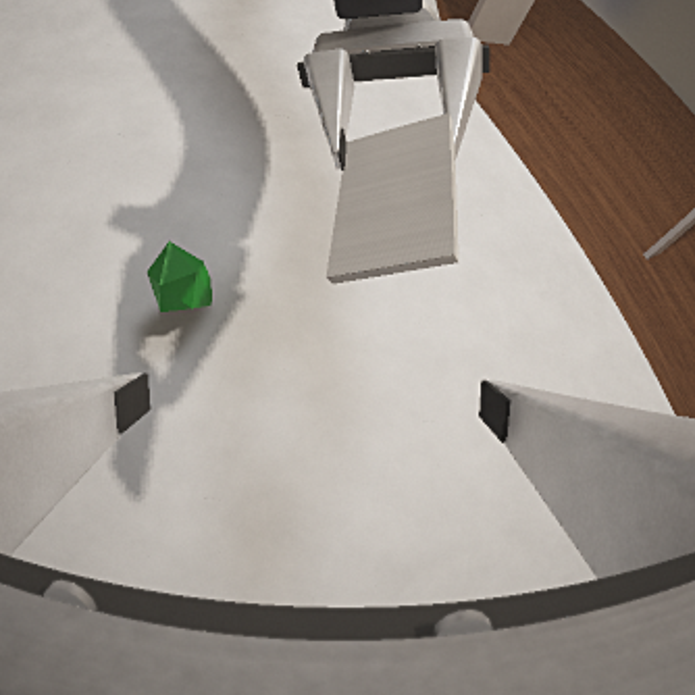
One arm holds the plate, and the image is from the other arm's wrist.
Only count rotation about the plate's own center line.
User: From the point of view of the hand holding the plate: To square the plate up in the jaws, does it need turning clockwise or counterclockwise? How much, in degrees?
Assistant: counterclockwise, 17°
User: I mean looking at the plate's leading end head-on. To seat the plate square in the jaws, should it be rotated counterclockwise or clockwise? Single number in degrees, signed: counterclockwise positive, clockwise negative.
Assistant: -17
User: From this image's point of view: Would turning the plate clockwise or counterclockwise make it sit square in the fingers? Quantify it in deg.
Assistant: clockwise, 17°
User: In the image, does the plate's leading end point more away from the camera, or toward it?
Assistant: toward
